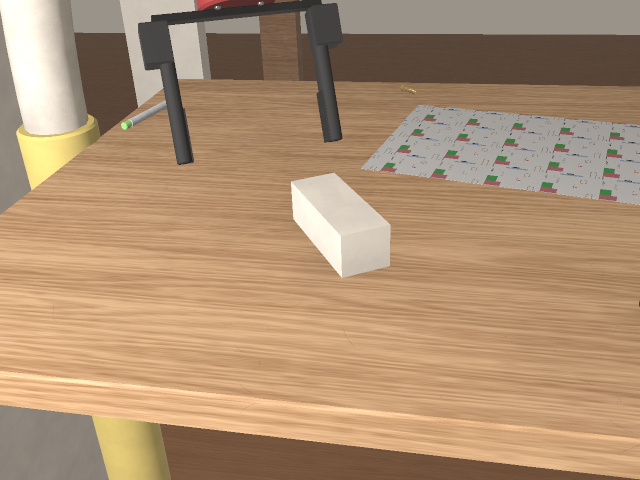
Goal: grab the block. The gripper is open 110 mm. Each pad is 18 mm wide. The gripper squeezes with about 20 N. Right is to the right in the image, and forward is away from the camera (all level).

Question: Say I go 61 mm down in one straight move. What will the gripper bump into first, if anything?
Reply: The block
